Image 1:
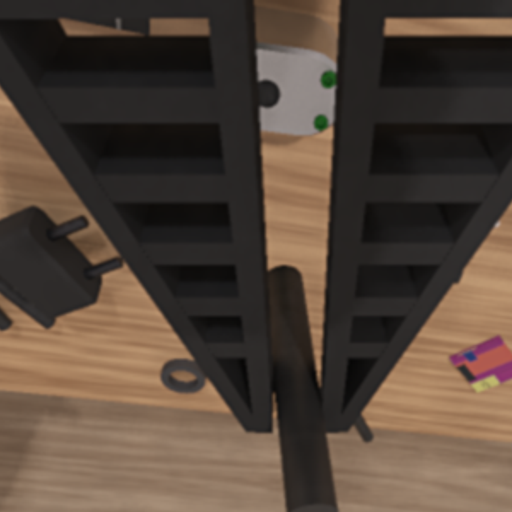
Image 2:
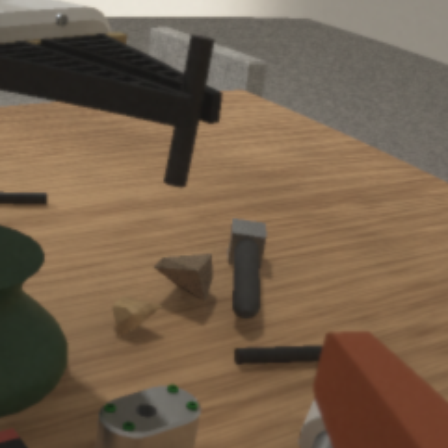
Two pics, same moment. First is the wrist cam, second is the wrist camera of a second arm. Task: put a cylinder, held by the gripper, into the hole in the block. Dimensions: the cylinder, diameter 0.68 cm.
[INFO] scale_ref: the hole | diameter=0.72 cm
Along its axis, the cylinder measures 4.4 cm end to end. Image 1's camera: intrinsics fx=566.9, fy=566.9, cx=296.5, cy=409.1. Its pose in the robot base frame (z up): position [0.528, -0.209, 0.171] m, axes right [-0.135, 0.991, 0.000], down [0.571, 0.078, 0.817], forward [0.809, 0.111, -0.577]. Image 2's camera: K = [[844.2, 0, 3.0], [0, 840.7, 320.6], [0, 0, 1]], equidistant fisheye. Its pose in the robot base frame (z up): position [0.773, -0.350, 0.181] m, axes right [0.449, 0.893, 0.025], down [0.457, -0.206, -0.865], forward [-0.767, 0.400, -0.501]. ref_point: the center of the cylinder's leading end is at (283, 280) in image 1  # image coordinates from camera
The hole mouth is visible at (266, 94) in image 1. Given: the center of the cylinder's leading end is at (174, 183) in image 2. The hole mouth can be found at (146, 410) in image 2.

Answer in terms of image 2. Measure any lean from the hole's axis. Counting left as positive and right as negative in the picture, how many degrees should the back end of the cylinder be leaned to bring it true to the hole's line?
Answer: 5°
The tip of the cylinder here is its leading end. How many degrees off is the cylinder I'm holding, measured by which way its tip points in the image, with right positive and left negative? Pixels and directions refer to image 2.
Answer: -5°
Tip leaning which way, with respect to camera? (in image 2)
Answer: Toward the camera.
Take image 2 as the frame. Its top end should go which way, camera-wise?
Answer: Toward the camera.
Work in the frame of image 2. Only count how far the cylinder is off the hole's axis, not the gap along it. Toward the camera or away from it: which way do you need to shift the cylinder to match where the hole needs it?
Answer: Toward
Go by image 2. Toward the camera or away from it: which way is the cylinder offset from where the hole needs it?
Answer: Away
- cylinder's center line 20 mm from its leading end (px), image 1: (294, 371)
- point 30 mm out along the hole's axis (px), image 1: (262, 160)
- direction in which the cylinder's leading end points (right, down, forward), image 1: [-0.10, -0.82, 0.56]
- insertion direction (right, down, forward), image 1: [0.00, -0.82, 0.58]
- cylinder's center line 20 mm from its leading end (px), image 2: (187, 117)
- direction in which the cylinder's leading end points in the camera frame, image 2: [-0.12, 0.88, 0.46]
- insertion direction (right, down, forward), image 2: [-0.03, 0.87, 0.50]
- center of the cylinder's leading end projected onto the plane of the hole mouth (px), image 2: (147, 397)
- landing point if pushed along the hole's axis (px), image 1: (287, 71)
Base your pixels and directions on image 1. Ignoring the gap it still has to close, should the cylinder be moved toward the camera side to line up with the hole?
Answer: No
